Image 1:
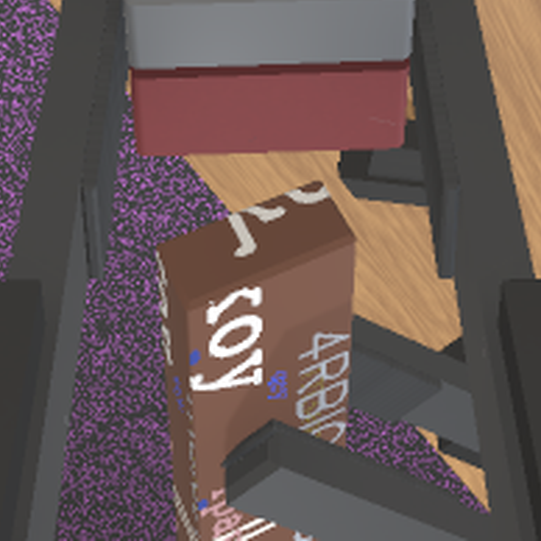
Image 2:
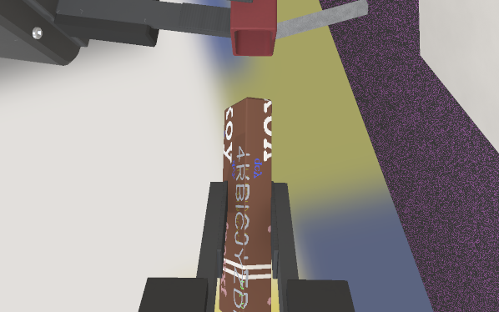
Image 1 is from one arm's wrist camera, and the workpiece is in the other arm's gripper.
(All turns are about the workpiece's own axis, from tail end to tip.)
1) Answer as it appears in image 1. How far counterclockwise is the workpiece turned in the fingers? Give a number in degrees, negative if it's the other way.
22.7
